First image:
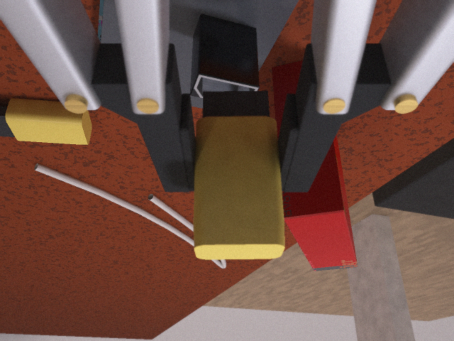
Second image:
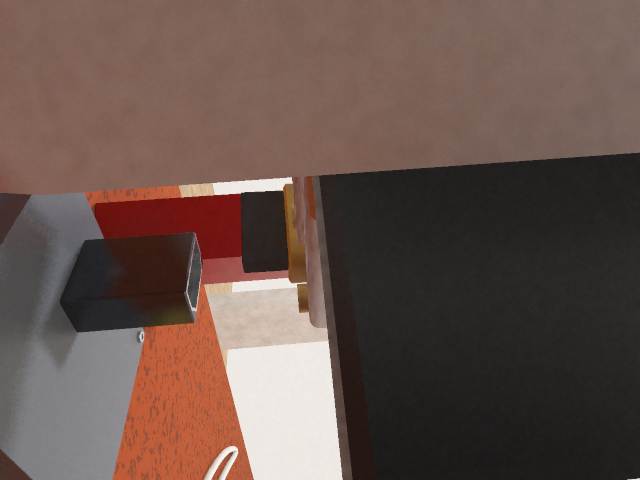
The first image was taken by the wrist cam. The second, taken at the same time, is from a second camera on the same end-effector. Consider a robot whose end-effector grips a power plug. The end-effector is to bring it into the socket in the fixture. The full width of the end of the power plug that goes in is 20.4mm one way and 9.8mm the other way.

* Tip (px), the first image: [235, 99]
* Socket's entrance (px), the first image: [224, 91]
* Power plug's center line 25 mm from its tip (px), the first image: [236, 168]
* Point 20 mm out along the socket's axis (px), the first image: [224, 136]
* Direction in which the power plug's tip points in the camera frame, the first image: [-0.01, -0.89, 0.45]
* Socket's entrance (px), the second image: [195, 276]
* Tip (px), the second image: [242, 235]
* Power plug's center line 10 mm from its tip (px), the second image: [281, 233]
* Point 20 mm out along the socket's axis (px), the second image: [267, 270]
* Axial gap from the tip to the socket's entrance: 14.9 mm
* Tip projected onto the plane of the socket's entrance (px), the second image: [184, 240]
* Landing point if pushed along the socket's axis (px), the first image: [234, 65]
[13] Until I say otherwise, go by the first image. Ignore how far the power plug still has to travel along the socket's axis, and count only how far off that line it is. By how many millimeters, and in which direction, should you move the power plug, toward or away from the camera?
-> 13.6 mm away from the camera
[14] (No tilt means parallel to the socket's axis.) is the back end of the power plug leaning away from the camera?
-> yes
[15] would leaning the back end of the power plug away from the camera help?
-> no
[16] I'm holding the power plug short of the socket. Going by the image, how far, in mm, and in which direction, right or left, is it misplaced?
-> 3.7 mm, right
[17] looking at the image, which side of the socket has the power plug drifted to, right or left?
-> right
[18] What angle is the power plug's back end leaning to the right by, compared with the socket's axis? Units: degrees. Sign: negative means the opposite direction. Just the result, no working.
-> +1
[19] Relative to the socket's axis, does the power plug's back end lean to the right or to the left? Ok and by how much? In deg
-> 1° right
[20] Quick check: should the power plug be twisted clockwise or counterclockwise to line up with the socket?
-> clockwise
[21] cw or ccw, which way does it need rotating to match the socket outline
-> cw
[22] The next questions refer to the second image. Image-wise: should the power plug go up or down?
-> Down
